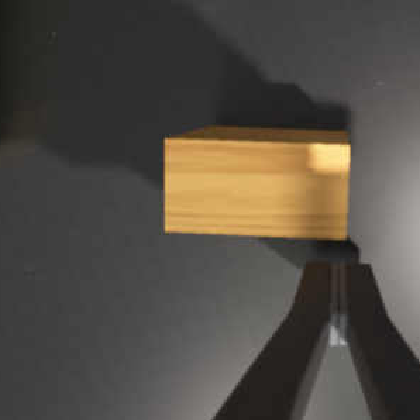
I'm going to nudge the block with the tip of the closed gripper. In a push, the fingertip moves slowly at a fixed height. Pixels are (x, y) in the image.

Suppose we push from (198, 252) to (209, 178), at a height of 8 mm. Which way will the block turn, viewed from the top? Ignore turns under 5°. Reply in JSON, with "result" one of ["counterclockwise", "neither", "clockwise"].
{"result": "clockwise"}

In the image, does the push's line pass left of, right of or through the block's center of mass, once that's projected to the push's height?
Left of it

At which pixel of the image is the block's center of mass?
(268, 174)
